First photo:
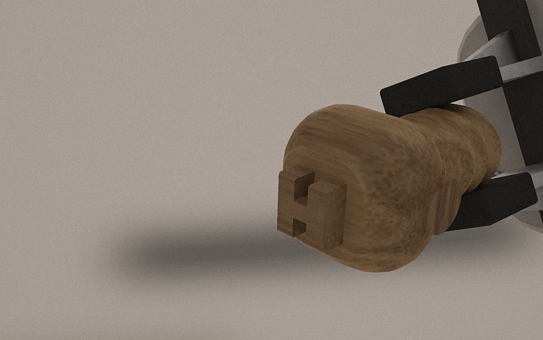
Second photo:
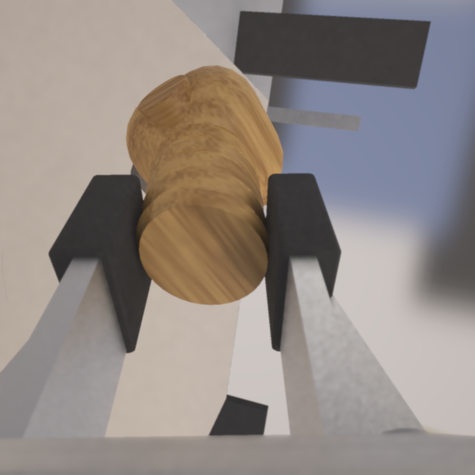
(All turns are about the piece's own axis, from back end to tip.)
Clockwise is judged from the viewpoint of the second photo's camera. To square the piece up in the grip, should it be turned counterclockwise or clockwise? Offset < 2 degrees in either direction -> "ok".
clockwise

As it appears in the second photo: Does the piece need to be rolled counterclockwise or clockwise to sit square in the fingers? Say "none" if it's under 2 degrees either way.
clockwise
